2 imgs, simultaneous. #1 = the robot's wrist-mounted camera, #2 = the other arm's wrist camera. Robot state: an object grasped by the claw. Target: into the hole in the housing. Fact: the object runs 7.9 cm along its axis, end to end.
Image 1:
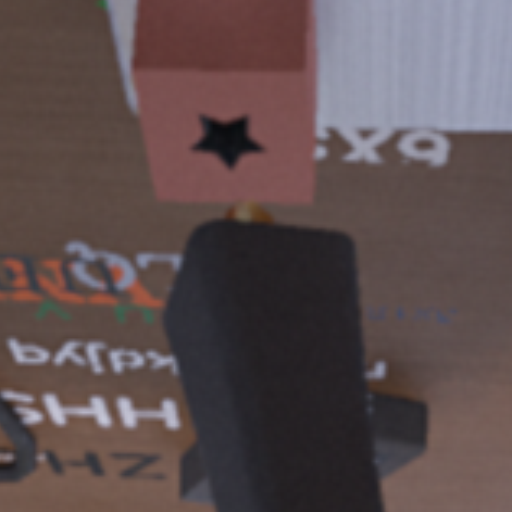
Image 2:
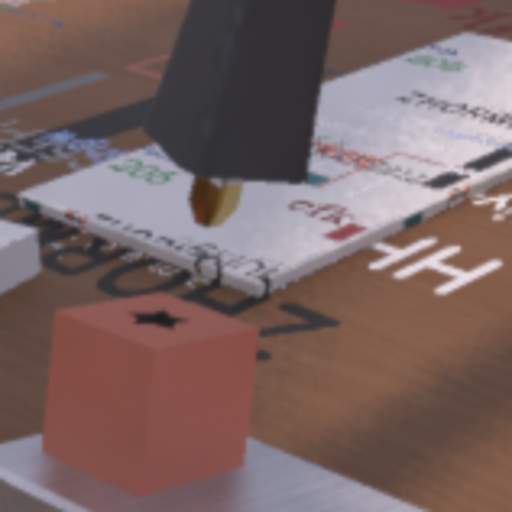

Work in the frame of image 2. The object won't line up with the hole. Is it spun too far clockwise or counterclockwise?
It's spun 21° too far clockwise.
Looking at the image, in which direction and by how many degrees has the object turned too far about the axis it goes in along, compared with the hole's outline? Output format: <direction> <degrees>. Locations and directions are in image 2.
clockwise 21
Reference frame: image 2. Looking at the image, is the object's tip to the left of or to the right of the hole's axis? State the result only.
Right
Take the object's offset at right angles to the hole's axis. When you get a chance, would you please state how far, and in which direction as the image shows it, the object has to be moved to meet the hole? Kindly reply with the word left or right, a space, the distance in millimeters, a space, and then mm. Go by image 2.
left 4.6 mm
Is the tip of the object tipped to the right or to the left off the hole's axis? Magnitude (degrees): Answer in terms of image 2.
Left, 8 degrees
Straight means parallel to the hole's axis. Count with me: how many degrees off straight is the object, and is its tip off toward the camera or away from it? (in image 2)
9 degrees, away from the camera.
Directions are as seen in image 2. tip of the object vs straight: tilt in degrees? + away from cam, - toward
+9°
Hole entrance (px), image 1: x=227, y=140
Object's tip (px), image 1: x=242, y=208
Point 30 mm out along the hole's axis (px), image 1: x=211, y=385
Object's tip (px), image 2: x=206, y=224
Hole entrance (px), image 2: x=158, y=319
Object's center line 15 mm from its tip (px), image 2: x=235, y=109
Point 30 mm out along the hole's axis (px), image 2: x=183, y=76
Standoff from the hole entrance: 12.1 mm
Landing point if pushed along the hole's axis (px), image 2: x=195, y=320
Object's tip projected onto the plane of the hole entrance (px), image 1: x=248, y=111
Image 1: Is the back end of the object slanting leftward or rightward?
It slants rightward.
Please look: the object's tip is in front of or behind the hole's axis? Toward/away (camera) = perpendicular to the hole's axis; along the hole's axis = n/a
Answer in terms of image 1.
In front
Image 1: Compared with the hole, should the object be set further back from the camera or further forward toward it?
Further back
